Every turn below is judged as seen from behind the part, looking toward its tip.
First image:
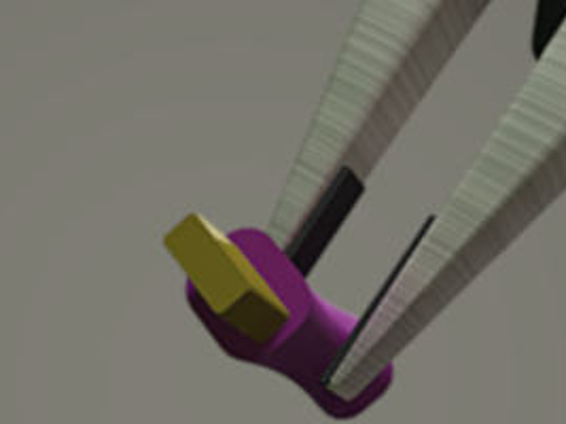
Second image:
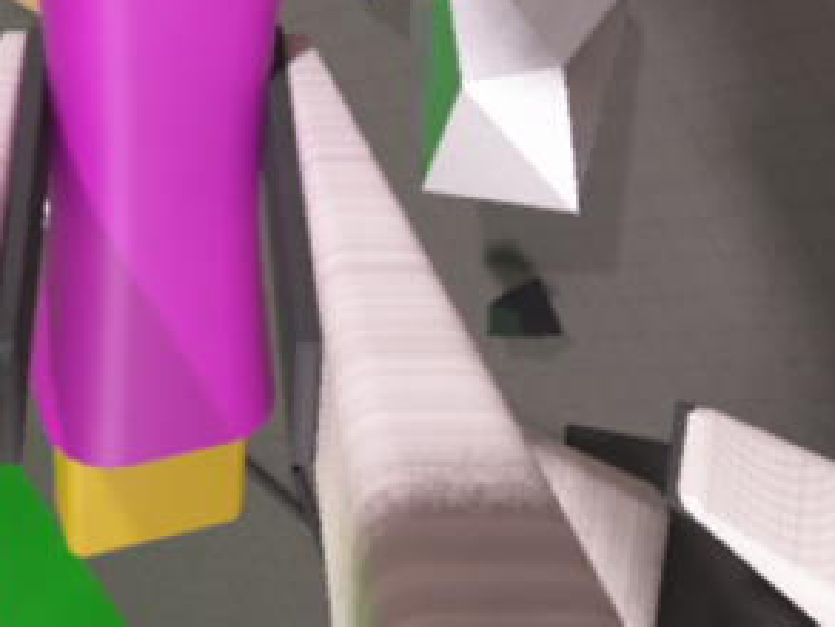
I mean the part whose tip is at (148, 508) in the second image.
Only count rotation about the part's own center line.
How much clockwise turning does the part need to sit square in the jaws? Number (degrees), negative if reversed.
16
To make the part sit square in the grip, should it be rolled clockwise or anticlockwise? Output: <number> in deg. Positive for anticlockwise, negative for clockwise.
-16
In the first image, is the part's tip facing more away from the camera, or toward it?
toward
